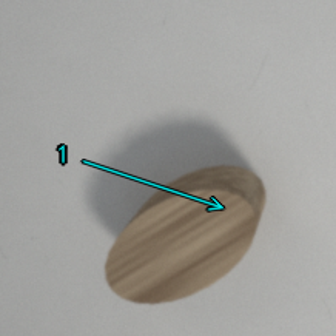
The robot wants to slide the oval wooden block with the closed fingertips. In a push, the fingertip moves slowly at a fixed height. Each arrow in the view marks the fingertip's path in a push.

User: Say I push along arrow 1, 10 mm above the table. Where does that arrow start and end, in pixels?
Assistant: From (83, 161) to (222, 207)

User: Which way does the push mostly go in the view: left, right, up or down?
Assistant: right

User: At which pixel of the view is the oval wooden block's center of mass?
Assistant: (188, 233)

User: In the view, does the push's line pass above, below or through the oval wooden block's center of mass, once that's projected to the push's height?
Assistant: Above it

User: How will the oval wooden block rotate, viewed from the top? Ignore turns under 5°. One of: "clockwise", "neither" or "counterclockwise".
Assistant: clockwise
